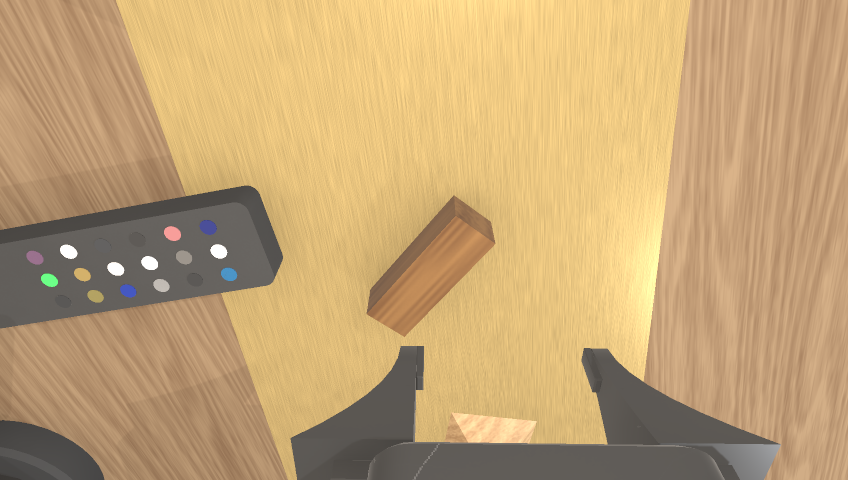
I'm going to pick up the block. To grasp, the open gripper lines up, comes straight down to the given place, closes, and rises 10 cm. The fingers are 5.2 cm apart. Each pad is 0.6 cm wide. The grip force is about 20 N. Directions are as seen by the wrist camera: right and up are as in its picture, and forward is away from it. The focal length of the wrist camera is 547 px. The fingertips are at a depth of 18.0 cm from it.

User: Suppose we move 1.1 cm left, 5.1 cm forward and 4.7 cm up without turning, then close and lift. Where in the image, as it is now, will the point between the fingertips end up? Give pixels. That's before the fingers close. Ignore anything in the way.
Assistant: (459, 217)

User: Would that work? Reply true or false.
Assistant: false

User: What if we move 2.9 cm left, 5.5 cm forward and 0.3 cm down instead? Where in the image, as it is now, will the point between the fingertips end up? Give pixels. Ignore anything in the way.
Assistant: (416, 332)

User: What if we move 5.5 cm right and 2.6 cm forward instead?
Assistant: (637, 338)

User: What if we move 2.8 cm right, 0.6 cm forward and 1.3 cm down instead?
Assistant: (583, 387)

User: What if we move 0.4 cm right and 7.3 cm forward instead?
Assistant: (489, 320)

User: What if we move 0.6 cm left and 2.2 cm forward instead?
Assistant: (477, 340)

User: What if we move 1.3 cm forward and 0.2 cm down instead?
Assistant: (497, 349)

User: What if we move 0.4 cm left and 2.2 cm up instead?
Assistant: (491, 285)

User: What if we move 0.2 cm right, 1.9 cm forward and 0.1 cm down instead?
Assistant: (500, 343)
